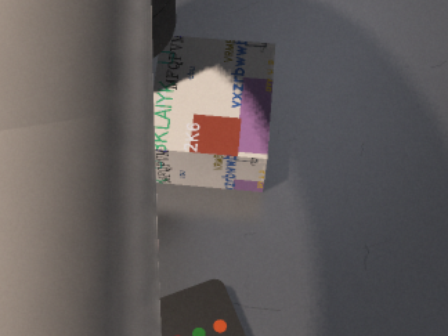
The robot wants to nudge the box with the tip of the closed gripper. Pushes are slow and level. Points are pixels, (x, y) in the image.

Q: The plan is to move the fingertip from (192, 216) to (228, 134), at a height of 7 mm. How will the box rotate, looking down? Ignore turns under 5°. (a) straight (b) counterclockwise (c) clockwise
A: b
